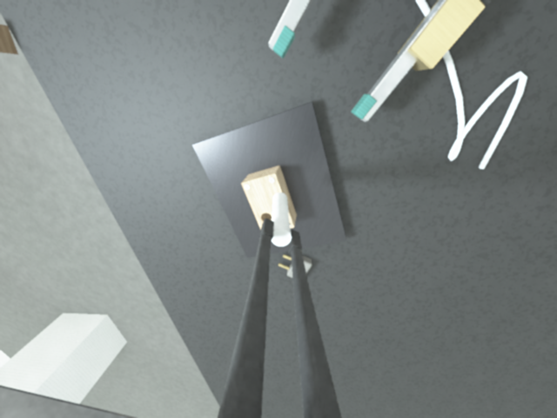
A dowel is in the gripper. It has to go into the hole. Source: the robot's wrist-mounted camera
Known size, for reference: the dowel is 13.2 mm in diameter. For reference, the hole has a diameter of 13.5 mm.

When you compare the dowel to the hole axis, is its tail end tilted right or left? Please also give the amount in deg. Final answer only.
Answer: 7° right

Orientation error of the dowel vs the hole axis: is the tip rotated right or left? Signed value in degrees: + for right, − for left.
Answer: -7

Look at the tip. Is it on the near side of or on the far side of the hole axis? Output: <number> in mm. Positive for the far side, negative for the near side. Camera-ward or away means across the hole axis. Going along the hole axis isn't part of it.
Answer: -43.7

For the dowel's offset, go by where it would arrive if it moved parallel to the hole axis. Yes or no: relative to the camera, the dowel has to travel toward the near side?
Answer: No

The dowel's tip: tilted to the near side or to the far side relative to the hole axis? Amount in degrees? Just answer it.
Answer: 7° to the far side

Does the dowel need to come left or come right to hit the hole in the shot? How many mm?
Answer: Left, 5.9 mm
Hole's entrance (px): (266, 218)
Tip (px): (280, 198)
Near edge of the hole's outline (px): (268, 213)
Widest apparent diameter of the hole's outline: 12 px
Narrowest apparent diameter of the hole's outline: 10 px
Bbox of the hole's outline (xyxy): [261, 213, 272, 223]
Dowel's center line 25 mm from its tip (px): (280, 209)
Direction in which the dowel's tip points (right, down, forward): [0.00, -0.40, 0.92]
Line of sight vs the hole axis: 32°
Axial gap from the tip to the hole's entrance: 28.0 mm
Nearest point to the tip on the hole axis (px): (261, 231)
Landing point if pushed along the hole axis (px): (284, 187)
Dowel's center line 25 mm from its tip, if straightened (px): (275, 211)
